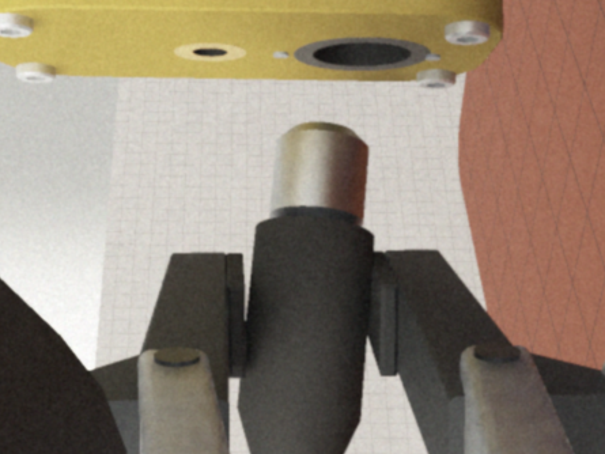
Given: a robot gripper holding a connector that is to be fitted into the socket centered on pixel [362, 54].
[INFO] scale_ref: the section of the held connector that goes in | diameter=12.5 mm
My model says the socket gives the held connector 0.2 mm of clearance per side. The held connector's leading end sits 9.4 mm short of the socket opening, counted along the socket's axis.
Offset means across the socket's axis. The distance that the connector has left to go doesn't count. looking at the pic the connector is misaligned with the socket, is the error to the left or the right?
to the left
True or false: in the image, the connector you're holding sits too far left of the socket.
True
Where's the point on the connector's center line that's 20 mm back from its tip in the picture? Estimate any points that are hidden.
(310, 277)
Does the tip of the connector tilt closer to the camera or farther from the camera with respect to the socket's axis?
Farther
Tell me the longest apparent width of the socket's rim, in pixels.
99
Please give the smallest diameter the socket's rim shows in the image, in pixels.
24
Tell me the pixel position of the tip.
(323, 133)
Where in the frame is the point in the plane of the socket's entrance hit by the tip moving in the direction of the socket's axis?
(324, 64)
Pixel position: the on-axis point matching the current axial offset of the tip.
(362, 125)
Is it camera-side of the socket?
No.
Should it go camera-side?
Yes.
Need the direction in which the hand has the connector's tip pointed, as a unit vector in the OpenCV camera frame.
[0.10, -0.95, 0.30]
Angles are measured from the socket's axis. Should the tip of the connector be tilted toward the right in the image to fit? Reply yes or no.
no
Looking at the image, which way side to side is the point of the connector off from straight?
Right
